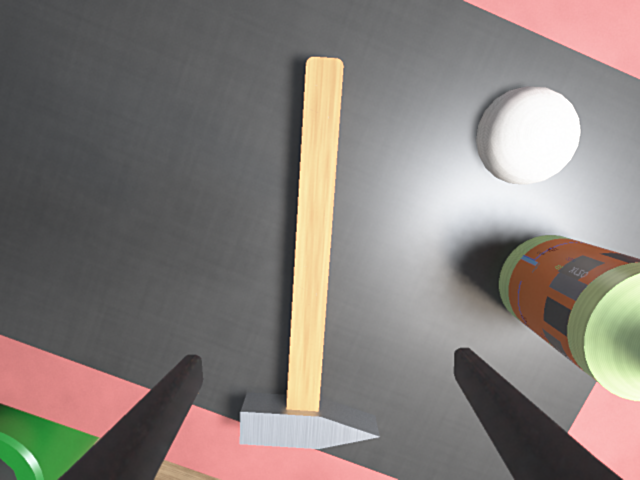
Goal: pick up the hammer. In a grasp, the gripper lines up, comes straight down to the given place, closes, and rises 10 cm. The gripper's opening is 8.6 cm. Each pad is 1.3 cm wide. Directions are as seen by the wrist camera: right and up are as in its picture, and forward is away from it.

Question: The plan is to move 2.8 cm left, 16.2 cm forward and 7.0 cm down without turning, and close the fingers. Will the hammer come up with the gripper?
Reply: Yes
